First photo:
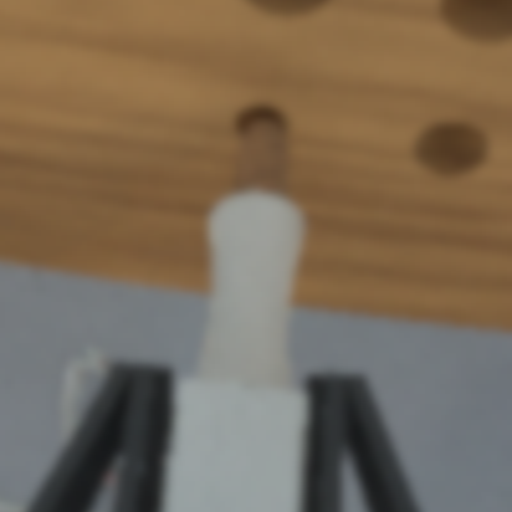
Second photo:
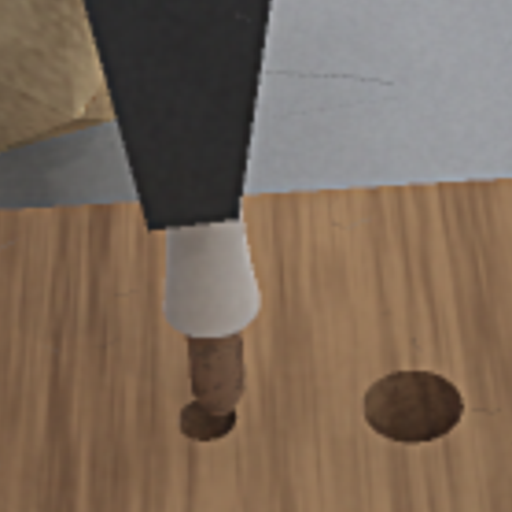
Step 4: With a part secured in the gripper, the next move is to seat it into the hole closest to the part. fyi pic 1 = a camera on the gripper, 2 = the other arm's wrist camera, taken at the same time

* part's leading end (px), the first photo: x=265, y=129
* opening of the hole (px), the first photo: x=262, y=124
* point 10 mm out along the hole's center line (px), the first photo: x=252, y=201
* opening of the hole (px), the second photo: x=207, y=419
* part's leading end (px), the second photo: x=220, y=405
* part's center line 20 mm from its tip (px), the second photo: x=205, y=233
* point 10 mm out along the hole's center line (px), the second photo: x=199, y=334
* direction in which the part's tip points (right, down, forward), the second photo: [0.04, 0.84, 0.54]
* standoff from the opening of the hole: 1.8 mm
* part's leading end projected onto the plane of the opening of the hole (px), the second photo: x=221, y=420
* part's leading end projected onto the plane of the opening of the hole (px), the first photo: x=267, y=115
